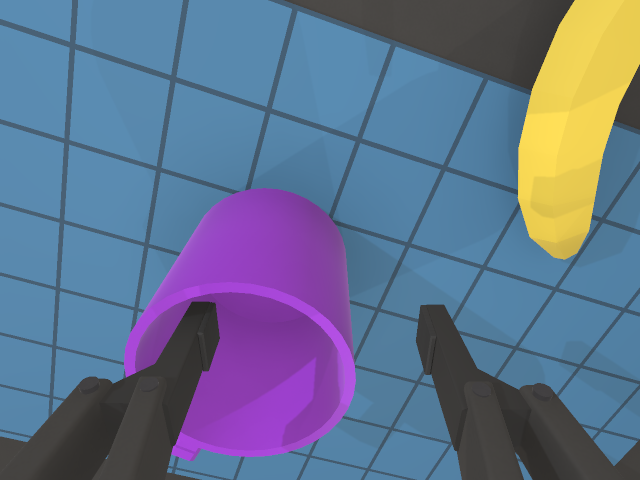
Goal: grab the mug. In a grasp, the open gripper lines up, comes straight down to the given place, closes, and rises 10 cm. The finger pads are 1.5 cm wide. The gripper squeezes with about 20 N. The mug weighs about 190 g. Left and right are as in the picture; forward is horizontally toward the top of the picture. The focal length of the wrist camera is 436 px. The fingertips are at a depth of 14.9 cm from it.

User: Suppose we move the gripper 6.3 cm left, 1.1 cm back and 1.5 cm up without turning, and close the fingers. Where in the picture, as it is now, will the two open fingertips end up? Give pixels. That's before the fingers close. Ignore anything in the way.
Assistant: (17, 375) and (227, 378)

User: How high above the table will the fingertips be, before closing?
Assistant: 8.2 cm

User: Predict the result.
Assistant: The fingers miss it, and close on air.

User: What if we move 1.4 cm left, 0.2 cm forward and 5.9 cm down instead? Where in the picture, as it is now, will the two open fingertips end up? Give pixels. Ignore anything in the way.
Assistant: (216, 237) and (364, 238)

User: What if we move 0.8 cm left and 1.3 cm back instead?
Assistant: (198, 348) and (390, 351)
